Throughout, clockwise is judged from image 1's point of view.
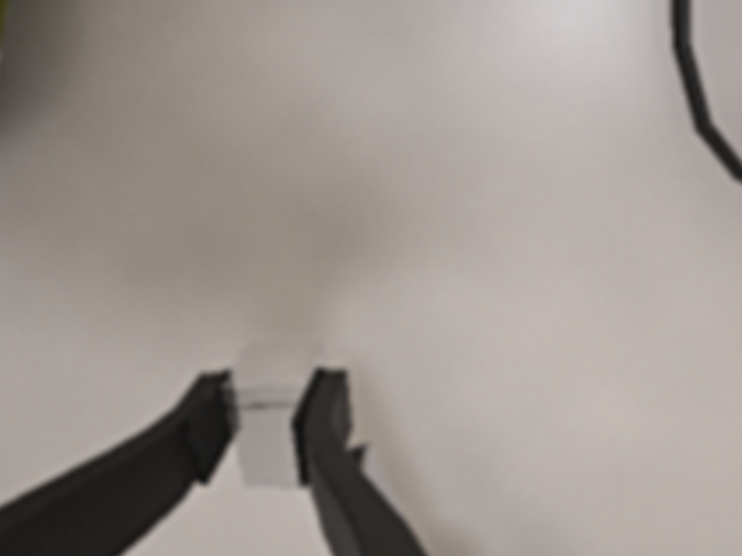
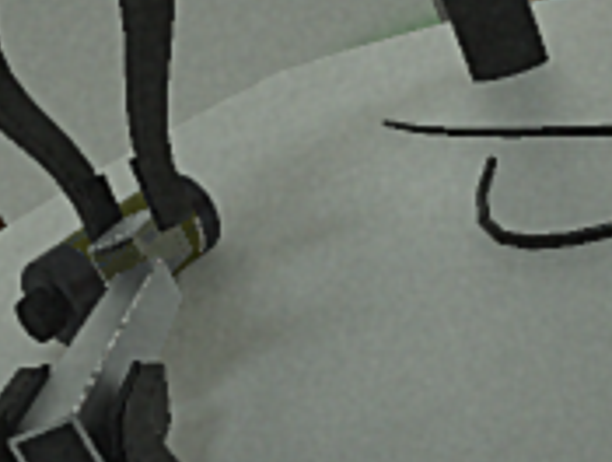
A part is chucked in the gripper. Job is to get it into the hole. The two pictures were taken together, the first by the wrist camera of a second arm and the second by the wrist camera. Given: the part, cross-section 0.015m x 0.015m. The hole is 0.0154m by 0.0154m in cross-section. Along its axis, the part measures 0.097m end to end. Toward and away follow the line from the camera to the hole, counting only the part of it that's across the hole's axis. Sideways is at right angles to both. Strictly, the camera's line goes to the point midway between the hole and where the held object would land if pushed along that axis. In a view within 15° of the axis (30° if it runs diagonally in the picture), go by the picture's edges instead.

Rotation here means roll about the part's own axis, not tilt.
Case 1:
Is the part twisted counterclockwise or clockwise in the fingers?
Clockwise
